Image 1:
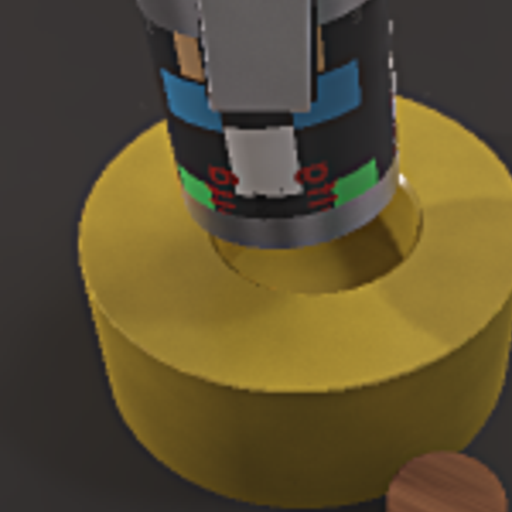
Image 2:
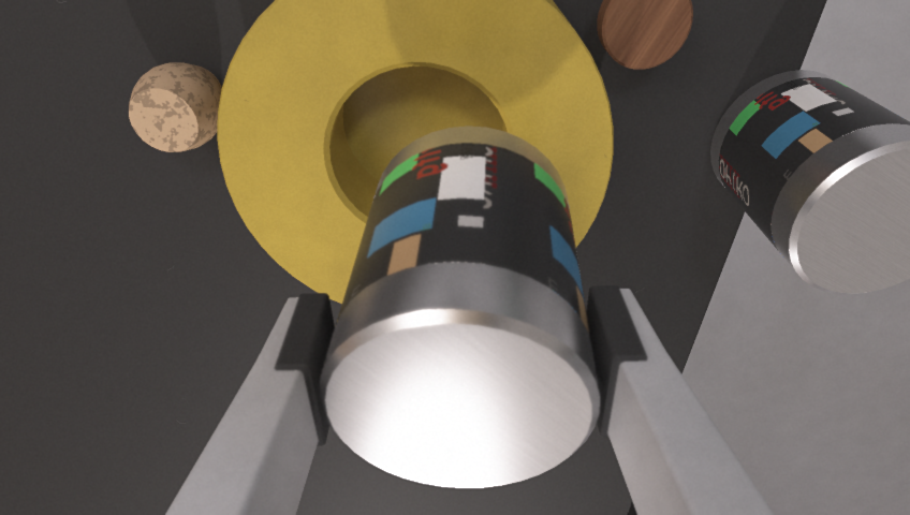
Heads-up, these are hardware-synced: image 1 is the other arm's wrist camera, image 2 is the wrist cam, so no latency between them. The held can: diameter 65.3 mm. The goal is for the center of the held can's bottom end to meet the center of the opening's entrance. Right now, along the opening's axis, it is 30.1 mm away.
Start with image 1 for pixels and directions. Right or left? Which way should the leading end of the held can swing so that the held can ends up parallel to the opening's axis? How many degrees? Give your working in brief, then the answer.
Leading end at (291, 183)
20 mm back along its center line: (283, 128)
If it were straight, that would be at (289, 130)
The difference has a component of 5.8 px left
At about 3.46 px/mm, that's 5.8 / 3.46 = 1.7 mm
Its tail end leans asin(1.7 / 20) = 5° that way, so its leading end points right
Answer: Left, 5°
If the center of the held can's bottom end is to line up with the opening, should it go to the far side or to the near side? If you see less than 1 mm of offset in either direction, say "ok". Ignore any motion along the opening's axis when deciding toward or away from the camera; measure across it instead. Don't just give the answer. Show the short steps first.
Image 1: leading end at (291, 183), opening at (315, 215)
Image 2: leading end at (471, 211), opening at (420, 159)
Let g be the gap along the axis, d the offset away from image 1's camera, and s the offset to the right in image 1
s ≈ -7.0 mm
In image 1 it looks 9.8 mm out along the axis: 0.73 g + 0.68 d + 0.01 s = 9.8
In image 2 it looks 18.8 mm across the axis (right is positive): -0.98 d - 0.19 s = 18.8
Solving: g = 30.1 mm, d = -17.8 mm
Answer: Far side
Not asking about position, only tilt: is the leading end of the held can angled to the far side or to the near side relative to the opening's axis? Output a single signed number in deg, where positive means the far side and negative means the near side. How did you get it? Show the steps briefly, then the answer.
Leading end at (291, 183)
20 mm back along its center line: (283, 128)
If it were straight, that would be at (289, 130)
The difference has a component of 3.2 px to the far side
At about 2.14 px/mm, that's 3.2 / 2.14 = 1.5 mm
Its tail end leans asin(1.5 / 20) = 4° that way, so its leading end points to the near side
Answer: -4
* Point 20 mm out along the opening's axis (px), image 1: (313, 169)
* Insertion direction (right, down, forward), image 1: [0.02, 0.74, 0.67]
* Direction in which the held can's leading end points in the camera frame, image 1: [0.11, 0.78, 0.61]
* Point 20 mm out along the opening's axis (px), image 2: (418, 183)
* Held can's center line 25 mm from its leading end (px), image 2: (468, 257)
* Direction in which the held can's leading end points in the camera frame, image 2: [0.05, -0.63, 0.77]
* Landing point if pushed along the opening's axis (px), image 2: (468, 172)
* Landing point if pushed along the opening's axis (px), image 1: (295, 253)
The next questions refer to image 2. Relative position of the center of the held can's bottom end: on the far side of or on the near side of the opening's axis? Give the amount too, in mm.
Far side, 5.3 mm
